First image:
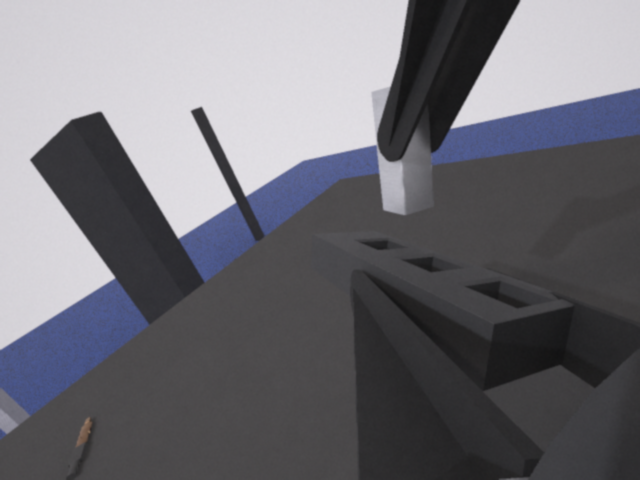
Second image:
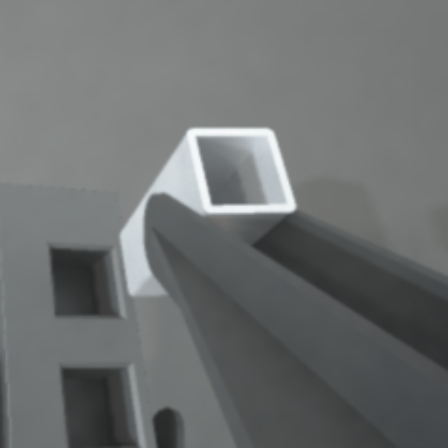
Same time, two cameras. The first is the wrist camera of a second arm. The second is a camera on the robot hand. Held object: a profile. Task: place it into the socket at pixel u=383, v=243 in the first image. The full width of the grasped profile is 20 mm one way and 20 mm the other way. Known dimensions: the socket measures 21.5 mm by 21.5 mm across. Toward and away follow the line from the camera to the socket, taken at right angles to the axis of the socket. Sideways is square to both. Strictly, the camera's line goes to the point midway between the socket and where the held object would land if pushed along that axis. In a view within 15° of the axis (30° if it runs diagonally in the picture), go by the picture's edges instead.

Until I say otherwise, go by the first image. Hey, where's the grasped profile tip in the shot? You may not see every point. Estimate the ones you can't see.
[408, 208]
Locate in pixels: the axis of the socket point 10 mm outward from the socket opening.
[385, 225]
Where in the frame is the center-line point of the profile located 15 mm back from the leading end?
[405, 180]
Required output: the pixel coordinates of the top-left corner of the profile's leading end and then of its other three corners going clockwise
[382, 209], [410, 201], [435, 206], [405, 215]
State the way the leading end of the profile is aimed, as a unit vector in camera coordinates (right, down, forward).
[0.16, 0.94, 0.31]
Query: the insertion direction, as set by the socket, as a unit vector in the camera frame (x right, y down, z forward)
[-0.04, 0.98, 0.22]
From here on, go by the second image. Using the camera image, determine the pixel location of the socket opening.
[86, 280]
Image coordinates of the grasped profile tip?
[156, 262]
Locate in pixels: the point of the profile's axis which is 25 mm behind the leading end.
[184, 231]
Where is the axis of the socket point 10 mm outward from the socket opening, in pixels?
[100, 270]
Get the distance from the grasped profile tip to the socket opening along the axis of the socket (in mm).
19.0
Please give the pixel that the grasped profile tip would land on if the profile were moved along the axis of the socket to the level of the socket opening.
[127, 281]
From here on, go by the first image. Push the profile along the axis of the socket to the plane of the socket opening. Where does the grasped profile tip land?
[404, 241]
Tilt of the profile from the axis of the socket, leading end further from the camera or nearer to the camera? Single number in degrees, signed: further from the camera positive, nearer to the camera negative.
8
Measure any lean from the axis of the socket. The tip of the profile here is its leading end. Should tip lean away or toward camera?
toward
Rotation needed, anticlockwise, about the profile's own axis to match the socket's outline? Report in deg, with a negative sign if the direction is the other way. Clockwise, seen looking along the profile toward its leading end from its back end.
0
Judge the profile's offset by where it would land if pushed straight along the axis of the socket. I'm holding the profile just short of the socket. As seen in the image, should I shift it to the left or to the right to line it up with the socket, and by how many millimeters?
To the left, 11.1 mm
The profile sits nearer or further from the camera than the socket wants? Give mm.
Further, 9.0 mm.
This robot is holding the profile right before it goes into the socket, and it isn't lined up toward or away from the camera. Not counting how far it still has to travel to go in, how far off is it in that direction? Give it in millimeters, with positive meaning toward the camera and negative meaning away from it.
-9.0 mm
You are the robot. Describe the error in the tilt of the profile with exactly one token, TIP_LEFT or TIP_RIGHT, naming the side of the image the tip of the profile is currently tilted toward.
TIP_RIGHT
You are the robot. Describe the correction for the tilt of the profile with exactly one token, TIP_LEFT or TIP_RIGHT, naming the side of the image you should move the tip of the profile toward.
TIP_LEFT
